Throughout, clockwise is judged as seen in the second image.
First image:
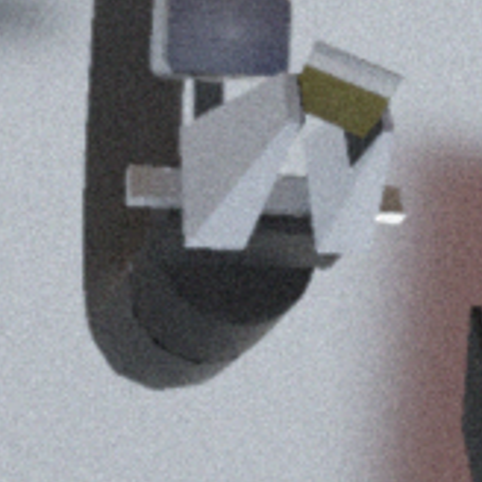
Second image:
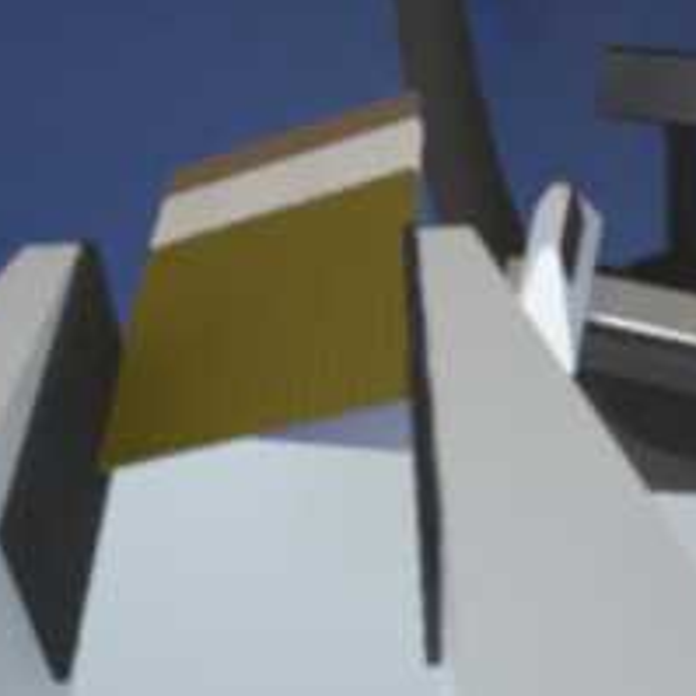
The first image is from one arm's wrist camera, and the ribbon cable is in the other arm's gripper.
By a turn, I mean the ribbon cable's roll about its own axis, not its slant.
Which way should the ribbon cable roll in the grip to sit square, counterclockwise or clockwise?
clockwise
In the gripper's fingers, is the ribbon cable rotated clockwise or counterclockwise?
counterclockwise
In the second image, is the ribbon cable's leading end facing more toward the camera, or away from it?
away
